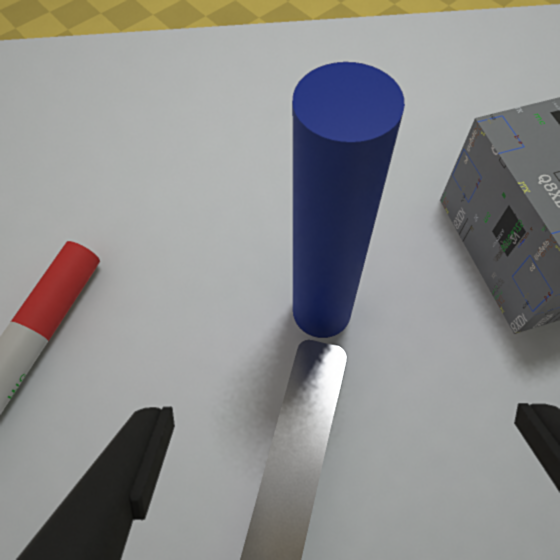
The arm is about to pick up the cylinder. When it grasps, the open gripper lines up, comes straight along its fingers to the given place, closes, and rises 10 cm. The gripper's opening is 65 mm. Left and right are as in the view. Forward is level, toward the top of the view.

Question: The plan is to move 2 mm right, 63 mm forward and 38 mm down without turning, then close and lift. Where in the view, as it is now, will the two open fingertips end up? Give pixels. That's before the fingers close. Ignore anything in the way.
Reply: [224, 241] and [429, 238]

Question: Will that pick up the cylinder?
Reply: Yes.

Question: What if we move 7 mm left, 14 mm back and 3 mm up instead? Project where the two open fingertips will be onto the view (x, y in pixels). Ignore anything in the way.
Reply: [126, 493] and [500, 491]

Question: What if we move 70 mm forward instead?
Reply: [201, 142] and [454, 137]

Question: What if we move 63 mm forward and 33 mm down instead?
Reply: [216, 234] and [427, 230]

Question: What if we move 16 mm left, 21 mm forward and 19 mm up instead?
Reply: [73, 275] and [439, 269]

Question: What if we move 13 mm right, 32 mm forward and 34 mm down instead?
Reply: [258, 329] and [489, 326]
